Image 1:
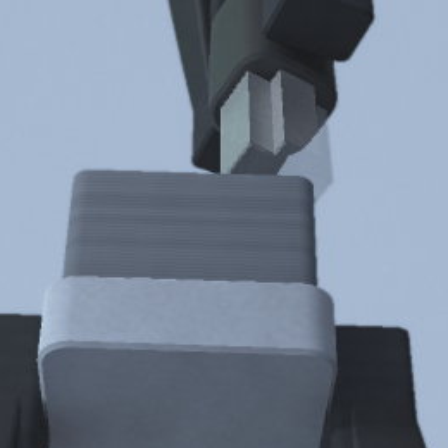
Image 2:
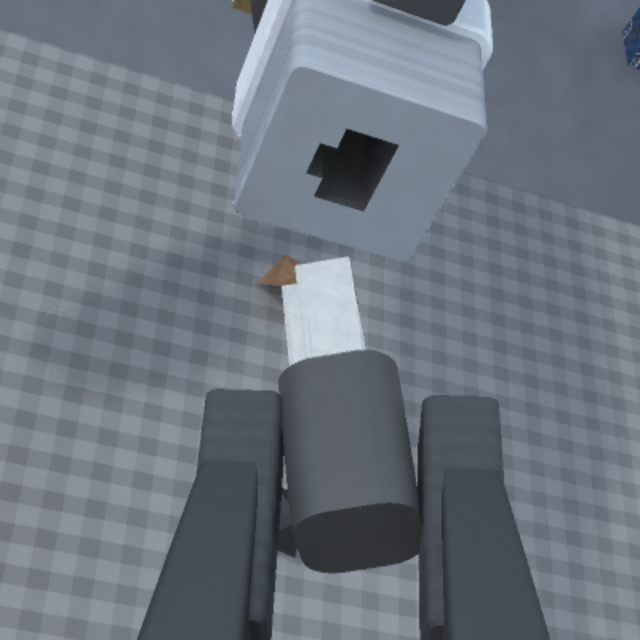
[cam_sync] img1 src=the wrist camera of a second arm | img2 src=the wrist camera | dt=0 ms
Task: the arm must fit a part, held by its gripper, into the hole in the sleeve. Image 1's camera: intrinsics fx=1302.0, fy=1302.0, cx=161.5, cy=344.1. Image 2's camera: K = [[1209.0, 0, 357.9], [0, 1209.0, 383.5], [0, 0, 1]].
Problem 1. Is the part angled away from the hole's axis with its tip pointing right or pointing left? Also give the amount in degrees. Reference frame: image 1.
Right, 0.8 deg
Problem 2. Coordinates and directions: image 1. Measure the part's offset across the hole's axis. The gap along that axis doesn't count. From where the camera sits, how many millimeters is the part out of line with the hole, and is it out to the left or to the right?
9.9 mm, to the right
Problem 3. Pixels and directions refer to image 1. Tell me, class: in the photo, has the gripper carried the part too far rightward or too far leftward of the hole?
It has carried it too far rightward.
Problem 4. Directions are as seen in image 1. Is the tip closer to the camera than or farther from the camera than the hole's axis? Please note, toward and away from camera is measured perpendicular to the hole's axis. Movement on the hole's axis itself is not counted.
Farther
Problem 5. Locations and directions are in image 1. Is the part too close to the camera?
No.
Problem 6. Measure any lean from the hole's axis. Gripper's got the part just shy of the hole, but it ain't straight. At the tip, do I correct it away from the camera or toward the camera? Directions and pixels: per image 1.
Away
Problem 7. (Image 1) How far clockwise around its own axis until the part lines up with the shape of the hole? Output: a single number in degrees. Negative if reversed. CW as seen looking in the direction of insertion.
28.4
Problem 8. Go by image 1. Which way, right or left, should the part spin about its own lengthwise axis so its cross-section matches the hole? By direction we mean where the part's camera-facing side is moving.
Left
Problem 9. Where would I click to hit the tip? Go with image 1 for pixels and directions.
[277, 182]
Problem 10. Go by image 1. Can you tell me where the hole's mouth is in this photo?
[190, 248]
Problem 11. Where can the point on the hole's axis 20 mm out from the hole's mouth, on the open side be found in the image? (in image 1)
[195, 125]
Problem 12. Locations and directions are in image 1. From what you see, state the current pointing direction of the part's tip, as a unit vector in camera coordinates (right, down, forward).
[-0.03, 0.71, -0.70]
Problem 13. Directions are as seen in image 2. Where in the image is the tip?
[328, 290]
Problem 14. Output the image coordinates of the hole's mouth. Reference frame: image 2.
[355, 171]
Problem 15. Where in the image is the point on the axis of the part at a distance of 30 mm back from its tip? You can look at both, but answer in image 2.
[354, 497]
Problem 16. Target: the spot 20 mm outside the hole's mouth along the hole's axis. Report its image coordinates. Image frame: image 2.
[351, 289]
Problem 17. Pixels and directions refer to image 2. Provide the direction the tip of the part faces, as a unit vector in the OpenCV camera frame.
[-0.11, -0.80, 0.59]
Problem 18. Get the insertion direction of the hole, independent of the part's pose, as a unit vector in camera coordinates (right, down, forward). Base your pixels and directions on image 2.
[0.02, -0.78, 0.62]
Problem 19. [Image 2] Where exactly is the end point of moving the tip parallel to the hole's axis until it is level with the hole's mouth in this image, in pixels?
[331, 226]
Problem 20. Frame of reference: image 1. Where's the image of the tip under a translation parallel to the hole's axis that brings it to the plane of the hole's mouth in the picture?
[278, 254]
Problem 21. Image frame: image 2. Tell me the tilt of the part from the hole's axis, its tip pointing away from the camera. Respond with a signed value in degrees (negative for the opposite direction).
-2.1
